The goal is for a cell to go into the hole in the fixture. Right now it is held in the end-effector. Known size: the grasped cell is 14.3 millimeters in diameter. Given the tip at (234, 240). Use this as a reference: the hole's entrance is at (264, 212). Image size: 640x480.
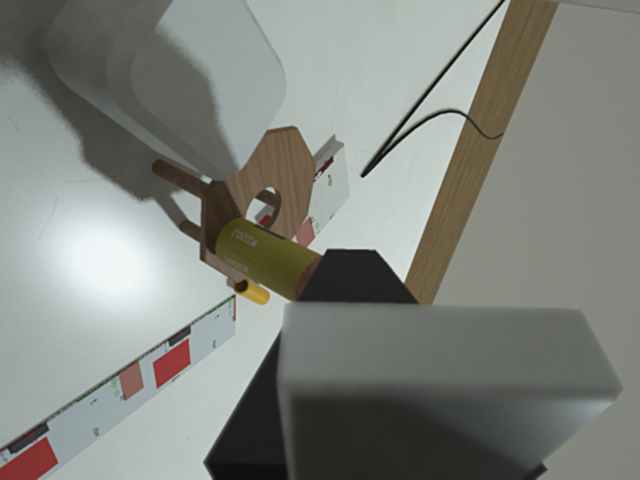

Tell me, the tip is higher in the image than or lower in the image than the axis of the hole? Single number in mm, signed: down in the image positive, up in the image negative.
11.9

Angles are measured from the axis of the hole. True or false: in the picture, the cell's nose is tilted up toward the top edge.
False

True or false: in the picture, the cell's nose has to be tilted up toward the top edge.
True

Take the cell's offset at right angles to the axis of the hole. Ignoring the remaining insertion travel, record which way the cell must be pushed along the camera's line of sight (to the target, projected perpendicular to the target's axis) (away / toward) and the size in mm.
Away, 9.3 mm

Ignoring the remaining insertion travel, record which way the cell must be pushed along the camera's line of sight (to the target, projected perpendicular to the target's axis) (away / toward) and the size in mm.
Away, 9.3 mm

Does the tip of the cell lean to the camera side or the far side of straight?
It leans to the far side, by 3°.
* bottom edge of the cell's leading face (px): (222, 262)
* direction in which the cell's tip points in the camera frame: [-0.80, -0.36, 0.48]
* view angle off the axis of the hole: 55°
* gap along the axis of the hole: 2.0 mm
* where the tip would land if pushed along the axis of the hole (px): (229, 237)
